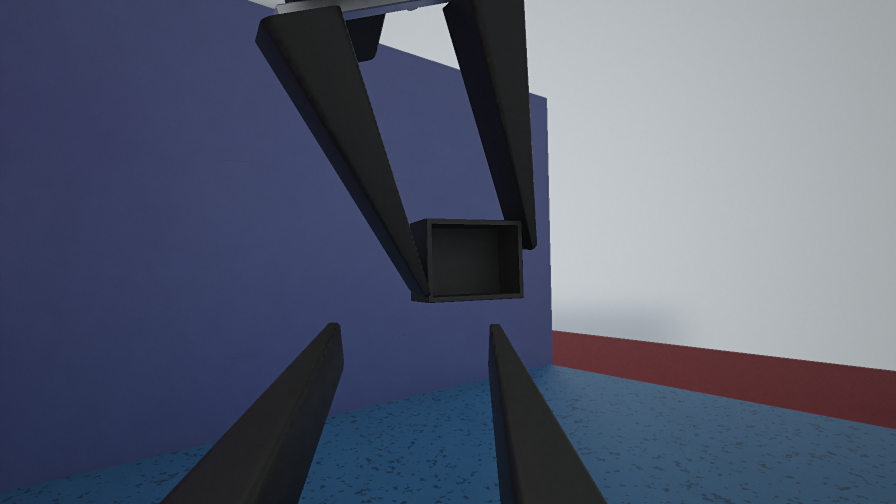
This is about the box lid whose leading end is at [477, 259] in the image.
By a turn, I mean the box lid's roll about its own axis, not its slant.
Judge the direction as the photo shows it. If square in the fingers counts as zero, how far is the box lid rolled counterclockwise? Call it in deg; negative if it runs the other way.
-20.4
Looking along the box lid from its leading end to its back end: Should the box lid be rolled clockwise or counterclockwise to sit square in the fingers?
Counterclockwise
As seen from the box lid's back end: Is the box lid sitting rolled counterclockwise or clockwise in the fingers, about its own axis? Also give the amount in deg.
Counterclockwise, 20.4°
